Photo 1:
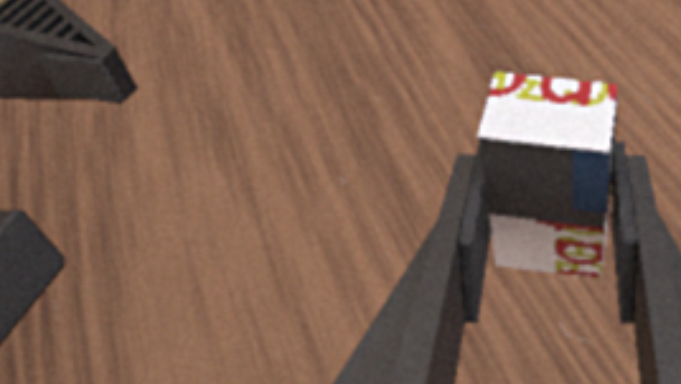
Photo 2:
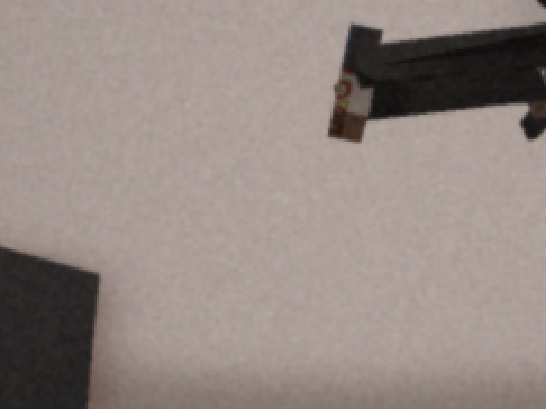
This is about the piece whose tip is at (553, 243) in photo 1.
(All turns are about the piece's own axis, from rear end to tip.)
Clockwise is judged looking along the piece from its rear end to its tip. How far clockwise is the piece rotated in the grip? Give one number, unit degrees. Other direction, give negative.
7.7
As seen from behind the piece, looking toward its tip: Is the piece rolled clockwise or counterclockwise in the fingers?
Clockwise
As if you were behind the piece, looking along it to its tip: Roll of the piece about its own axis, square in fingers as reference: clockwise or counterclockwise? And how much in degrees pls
Clockwise, 7.7°
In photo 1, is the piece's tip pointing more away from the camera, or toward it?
Away
